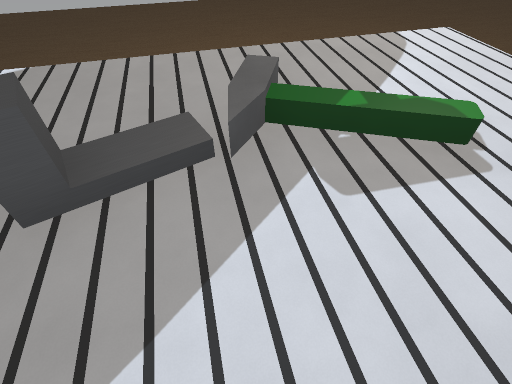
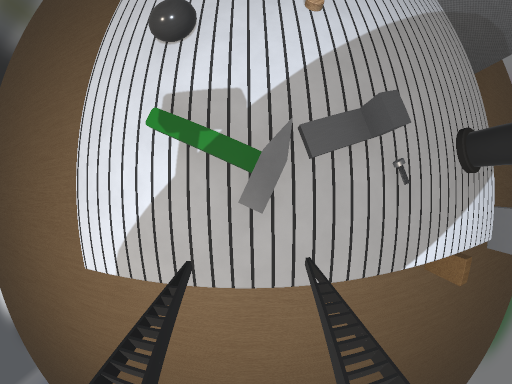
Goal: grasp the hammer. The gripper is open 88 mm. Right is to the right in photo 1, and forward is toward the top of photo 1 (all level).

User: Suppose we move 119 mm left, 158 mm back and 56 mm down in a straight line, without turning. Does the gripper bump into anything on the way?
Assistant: No
